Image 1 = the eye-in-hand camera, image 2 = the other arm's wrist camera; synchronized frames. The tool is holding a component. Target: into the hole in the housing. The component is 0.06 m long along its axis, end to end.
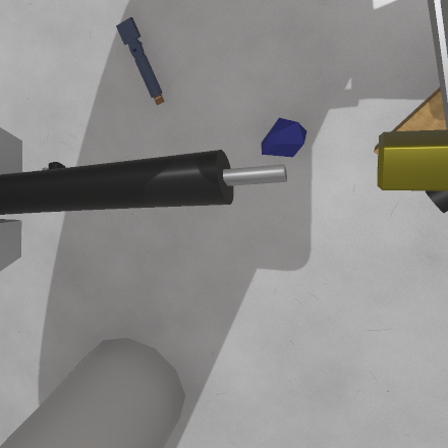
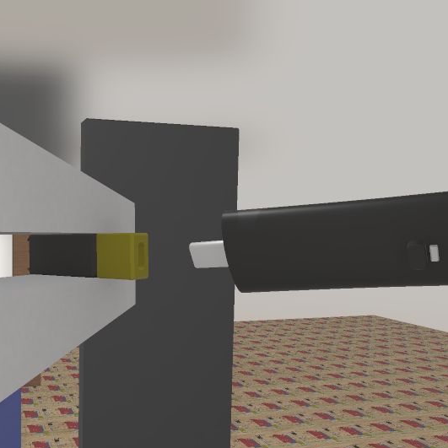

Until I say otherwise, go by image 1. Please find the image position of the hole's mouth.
x=378, y=160
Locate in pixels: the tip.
x=285, y=173
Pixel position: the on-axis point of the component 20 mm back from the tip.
x=105, y=187
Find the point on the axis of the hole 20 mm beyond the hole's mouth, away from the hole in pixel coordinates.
x=173, y=162
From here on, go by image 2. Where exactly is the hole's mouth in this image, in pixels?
x=141, y=256
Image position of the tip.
x=193, y=255
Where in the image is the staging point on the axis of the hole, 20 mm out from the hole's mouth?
x=273, y=258
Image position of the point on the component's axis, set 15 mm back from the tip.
x=305, y=248
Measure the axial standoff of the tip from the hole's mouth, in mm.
8.1 mm
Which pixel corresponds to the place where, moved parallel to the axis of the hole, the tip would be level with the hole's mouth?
x=146, y=254
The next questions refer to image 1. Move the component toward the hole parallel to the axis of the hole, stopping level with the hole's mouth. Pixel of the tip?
x=377, y=172
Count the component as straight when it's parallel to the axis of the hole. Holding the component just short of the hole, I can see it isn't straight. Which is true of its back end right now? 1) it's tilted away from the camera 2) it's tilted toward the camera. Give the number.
2
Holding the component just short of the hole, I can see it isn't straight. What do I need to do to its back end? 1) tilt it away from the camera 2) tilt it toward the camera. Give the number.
1
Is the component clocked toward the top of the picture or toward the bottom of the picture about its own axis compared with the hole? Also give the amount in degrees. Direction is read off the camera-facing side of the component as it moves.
Up, 27°
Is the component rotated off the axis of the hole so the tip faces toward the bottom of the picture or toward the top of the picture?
Up
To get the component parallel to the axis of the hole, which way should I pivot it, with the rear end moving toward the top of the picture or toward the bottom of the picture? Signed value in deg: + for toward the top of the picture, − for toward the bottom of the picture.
5
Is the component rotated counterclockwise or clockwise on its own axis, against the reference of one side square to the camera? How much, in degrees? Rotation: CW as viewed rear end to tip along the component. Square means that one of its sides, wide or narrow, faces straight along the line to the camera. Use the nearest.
Counterclockwise, 13°
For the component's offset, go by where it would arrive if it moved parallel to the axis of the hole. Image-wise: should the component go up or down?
Up
